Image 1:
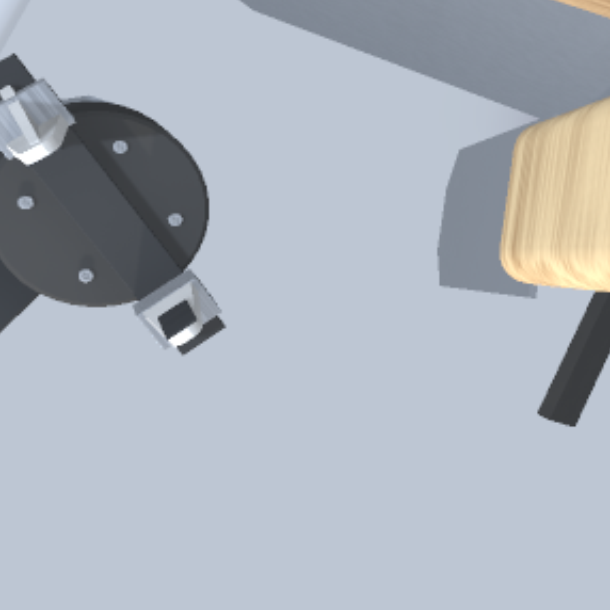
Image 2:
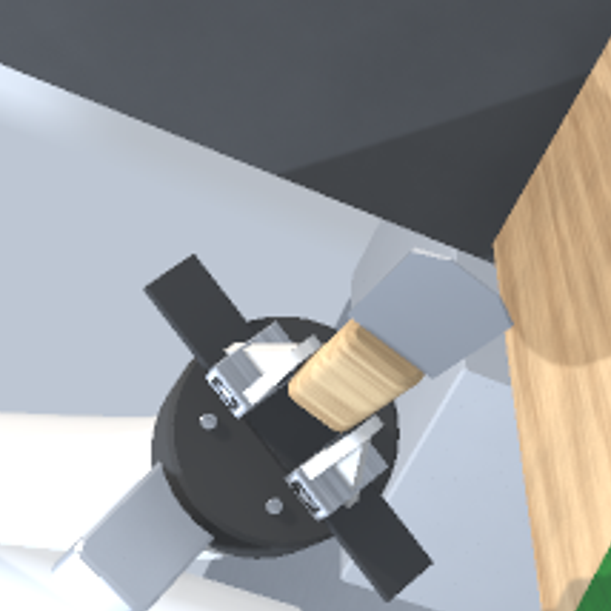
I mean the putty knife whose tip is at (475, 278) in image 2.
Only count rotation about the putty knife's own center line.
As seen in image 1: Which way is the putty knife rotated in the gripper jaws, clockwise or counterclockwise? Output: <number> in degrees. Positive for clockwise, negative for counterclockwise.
16

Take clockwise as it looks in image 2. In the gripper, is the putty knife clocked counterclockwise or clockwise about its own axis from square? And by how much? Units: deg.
Counterclockwise, 16°

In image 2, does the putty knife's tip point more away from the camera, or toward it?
Toward
